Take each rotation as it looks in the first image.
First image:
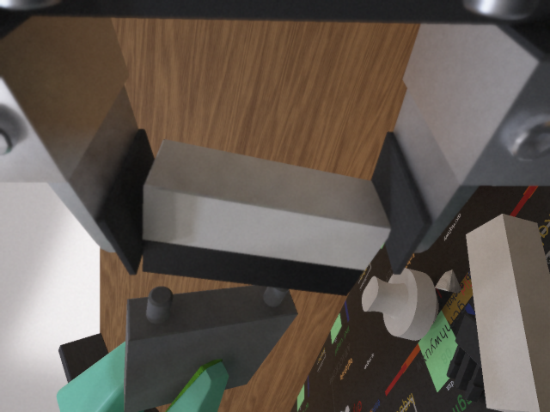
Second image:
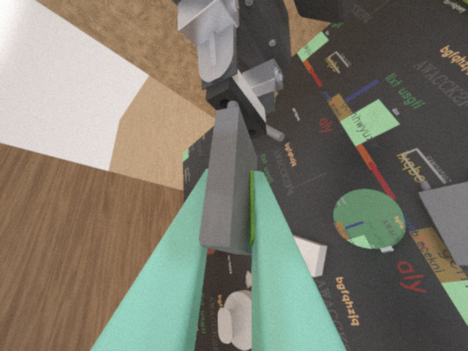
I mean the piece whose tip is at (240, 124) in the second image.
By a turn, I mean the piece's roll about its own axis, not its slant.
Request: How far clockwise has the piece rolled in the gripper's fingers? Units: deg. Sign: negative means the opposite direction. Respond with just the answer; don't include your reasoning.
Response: 18
